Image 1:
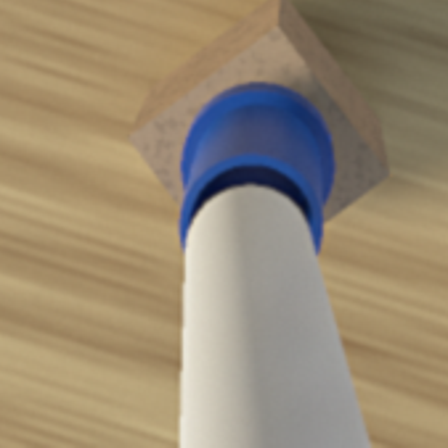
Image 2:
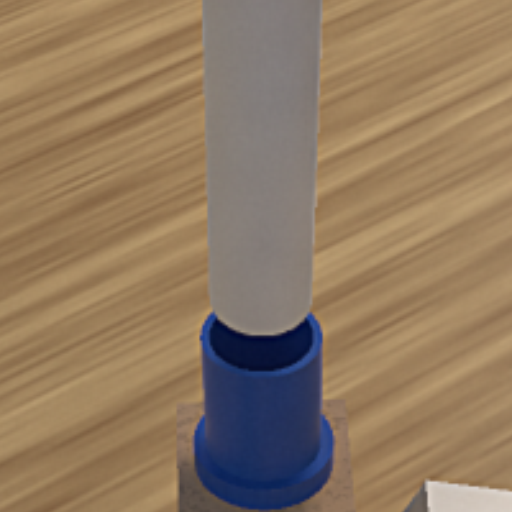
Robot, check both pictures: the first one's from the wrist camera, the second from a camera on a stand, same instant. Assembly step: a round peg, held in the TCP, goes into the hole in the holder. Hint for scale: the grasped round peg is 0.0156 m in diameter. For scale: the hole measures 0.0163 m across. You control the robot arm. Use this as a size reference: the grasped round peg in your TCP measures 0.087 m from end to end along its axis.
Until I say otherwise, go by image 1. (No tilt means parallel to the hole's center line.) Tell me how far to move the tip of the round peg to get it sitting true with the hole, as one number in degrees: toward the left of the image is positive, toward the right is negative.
-4°
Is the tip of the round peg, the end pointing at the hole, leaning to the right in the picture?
No
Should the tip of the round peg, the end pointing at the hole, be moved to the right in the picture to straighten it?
Yes
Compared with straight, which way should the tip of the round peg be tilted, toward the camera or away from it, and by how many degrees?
Toward the camera, 5°
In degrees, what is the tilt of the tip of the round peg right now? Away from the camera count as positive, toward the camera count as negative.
+5°
